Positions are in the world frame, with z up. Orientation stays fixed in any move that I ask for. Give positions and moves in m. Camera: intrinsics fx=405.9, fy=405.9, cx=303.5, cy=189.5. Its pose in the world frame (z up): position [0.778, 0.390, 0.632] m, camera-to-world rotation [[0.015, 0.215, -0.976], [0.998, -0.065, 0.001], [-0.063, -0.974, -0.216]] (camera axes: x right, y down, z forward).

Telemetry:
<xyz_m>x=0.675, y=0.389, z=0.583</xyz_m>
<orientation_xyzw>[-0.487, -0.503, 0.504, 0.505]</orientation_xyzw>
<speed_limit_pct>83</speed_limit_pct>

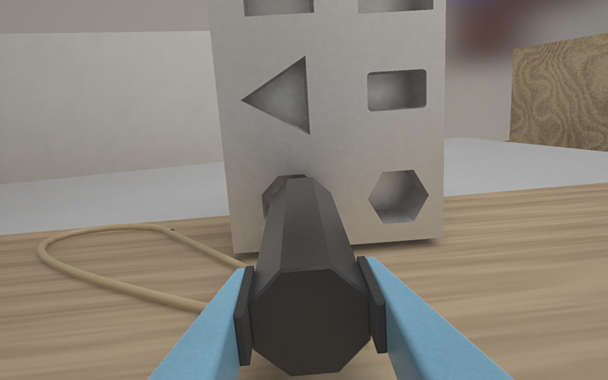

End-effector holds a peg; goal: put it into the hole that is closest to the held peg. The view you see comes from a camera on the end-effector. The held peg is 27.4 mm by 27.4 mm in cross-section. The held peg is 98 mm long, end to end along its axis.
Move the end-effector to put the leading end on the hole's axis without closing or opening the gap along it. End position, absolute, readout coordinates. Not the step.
x=0.675, y=0.385, z=0.582
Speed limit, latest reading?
83%
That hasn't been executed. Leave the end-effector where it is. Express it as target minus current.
x=0.000, y=0.000, z=0.000
